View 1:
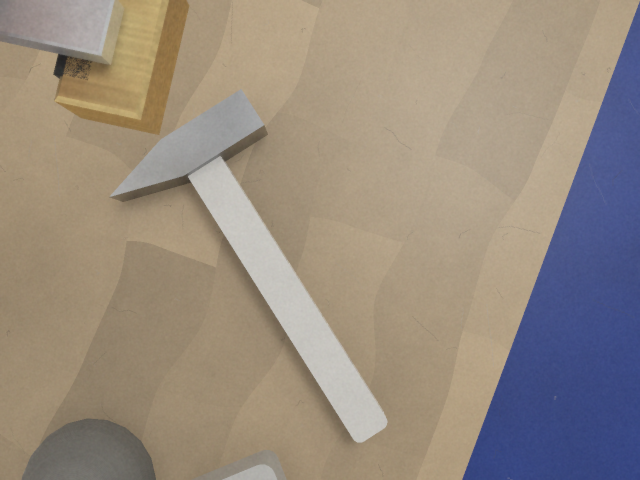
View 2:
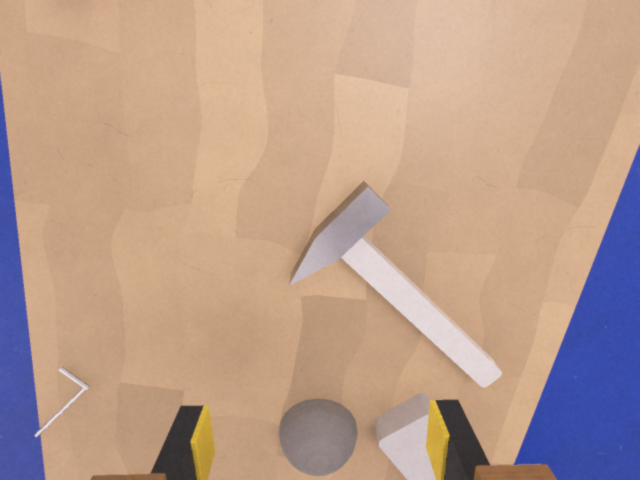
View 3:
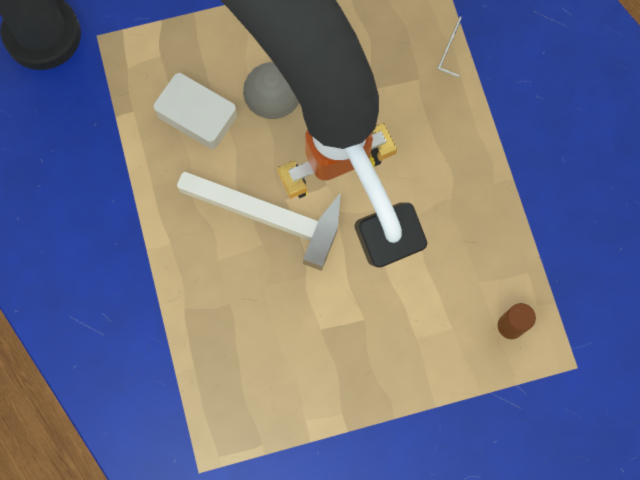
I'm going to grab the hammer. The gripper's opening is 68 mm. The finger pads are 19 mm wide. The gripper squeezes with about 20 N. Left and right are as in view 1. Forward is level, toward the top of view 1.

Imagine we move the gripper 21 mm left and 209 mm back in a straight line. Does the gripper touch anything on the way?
No.
